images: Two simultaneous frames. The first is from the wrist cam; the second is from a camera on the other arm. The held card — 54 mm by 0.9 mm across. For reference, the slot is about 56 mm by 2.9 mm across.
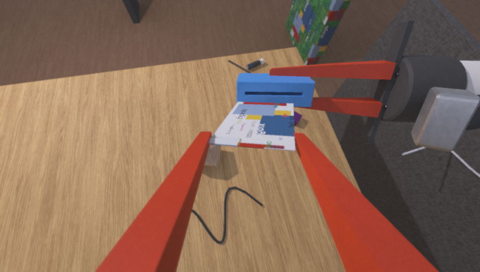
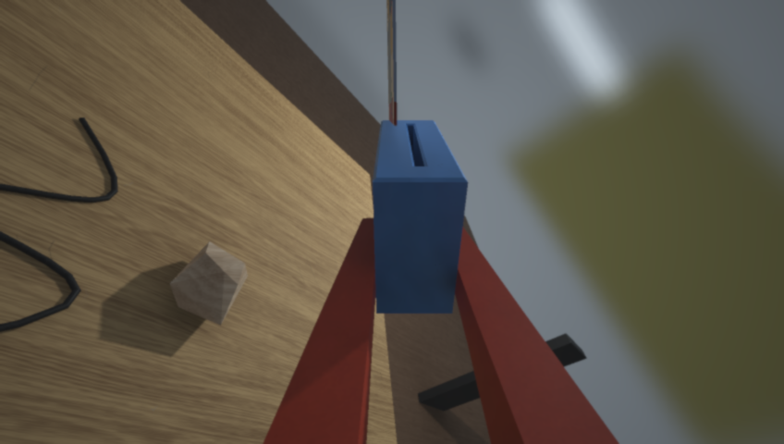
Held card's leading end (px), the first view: x=264, y=102
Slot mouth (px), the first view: x=273, y=93
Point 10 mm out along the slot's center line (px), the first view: x=274, y=96
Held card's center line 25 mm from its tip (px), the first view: x=261, y=111
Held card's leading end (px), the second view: x=392, y=122
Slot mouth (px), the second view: x=414, y=140
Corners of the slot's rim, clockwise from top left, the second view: x=407, y=123, x=413, y=123, x=425, y=165, x=415, y=165
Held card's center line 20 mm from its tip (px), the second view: x=391, y=63
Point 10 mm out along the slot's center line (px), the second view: x=415, y=111
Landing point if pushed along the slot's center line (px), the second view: x=392, y=134
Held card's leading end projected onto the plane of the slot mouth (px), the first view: x=264, y=101
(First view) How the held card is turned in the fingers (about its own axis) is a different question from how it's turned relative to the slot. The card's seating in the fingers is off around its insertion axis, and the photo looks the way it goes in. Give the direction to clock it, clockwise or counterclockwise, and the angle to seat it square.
clockwise, 3°
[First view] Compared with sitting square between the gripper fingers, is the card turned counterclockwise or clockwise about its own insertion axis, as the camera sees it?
Counterclockwise
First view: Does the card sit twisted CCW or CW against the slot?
It sits twisted 2° CCW.
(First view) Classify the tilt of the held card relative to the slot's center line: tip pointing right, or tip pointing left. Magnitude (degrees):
9° right
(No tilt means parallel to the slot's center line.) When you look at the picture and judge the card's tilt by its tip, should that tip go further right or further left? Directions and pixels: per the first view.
The tip should go further left.
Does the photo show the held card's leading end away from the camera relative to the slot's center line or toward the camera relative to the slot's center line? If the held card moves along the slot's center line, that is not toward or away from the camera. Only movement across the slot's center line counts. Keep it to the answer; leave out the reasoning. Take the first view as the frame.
Away
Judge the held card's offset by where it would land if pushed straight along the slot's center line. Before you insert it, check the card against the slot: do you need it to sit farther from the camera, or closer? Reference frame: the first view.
Closer
